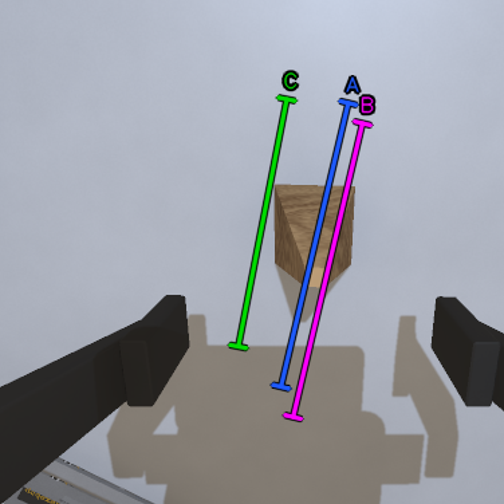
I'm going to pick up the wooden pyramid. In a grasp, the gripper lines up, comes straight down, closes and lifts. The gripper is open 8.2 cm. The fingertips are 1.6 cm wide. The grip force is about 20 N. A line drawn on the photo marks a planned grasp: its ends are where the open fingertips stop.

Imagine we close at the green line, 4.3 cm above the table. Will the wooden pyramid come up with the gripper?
No
